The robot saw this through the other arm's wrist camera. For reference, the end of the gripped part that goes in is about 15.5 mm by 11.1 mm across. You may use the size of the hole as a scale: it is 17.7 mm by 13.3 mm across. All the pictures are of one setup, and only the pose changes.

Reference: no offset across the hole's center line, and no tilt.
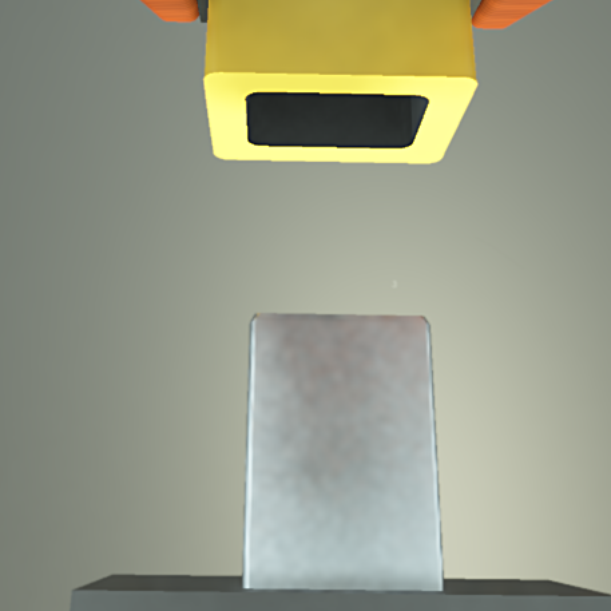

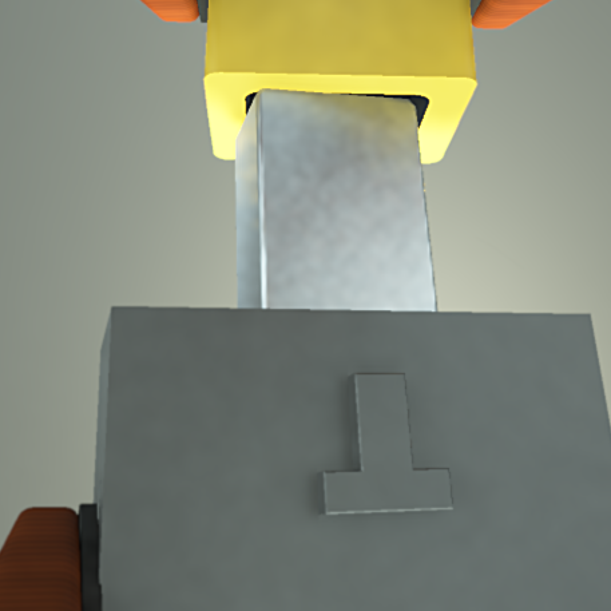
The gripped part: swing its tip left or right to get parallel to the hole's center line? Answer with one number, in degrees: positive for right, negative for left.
3
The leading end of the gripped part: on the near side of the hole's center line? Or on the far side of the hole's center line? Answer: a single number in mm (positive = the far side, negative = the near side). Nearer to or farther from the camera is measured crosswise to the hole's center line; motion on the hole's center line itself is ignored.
-2.4
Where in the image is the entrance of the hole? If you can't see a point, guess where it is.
[333, 122]
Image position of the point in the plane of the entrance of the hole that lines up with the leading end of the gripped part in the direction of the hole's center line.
[322, 112]

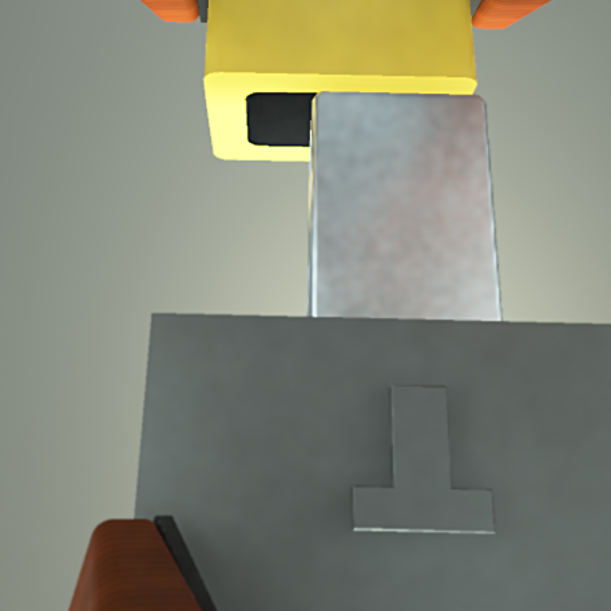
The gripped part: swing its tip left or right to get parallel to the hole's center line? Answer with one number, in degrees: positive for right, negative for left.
-1
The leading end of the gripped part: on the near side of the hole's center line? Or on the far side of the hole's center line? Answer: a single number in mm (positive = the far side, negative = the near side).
-4.2
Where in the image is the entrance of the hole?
[333, 122]
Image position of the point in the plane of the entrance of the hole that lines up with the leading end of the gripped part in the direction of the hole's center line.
[392, 102]

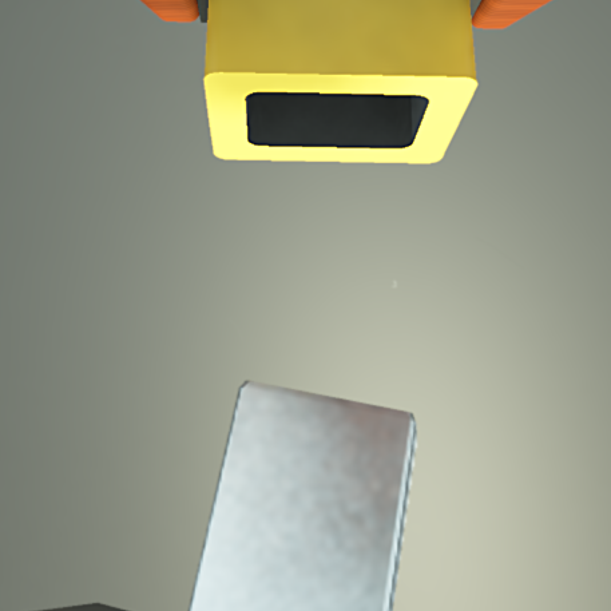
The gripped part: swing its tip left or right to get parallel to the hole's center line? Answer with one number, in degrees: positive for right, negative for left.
-11
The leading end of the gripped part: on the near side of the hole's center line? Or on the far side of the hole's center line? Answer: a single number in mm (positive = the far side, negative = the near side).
2.6
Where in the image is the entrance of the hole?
[333, 122]
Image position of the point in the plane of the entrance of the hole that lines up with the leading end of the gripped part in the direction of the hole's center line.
[330, 132]
